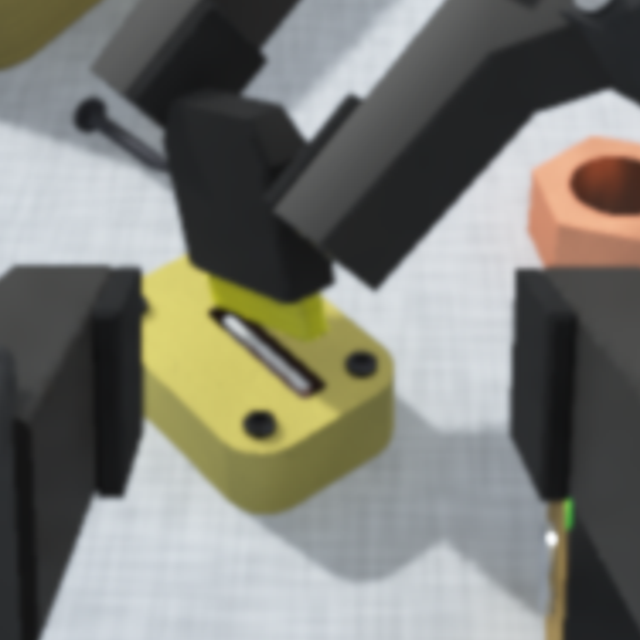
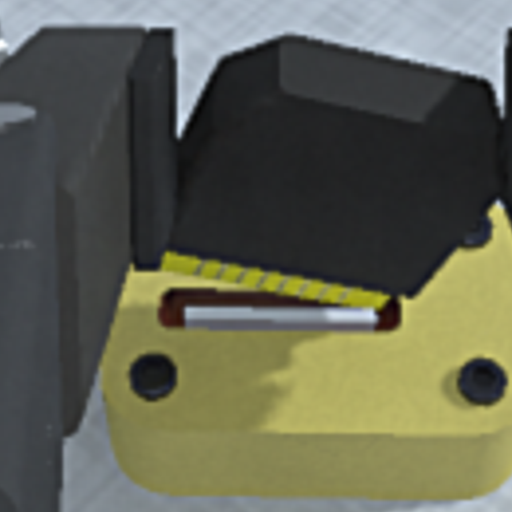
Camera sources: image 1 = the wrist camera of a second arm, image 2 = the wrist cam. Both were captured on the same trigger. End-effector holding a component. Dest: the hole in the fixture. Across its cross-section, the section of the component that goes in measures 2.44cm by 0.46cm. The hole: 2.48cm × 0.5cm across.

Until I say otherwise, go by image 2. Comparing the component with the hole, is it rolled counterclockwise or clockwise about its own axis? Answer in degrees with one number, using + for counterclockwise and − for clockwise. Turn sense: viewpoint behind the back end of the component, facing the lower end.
1

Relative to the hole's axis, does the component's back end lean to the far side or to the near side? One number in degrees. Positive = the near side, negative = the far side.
6

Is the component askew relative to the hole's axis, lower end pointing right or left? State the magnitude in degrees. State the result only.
19° left

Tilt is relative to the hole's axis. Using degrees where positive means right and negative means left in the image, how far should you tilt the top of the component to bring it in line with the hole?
-19°
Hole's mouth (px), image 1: [265, 348]
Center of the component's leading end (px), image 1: [268, 316]
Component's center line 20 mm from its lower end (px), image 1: [243, 188]
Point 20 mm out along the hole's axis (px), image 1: [257, 244]
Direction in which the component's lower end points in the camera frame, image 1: [0.18, 0.91, 0.38]
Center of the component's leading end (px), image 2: [266, 270]
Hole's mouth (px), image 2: [279, 309]
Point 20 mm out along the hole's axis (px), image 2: [278, 189]
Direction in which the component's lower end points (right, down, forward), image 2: [-0.32, 0.58, 0.75]
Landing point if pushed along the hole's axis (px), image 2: [267, 310]
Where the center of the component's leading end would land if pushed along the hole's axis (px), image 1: [270, 352]

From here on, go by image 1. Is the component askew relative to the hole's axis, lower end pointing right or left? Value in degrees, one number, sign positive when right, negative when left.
7

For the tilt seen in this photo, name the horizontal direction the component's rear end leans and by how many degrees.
Left, 7°
